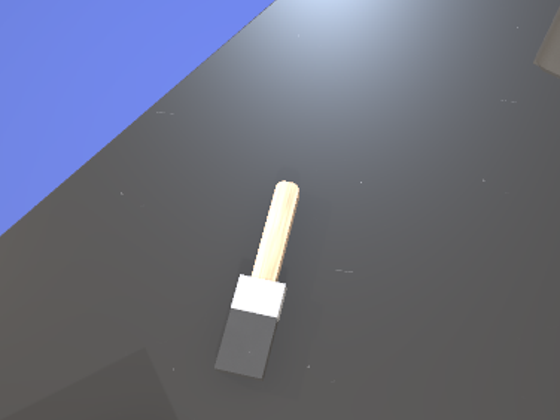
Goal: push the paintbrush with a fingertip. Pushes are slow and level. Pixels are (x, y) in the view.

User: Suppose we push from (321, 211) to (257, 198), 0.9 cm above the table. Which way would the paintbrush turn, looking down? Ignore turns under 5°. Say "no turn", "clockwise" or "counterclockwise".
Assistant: counterclockwise
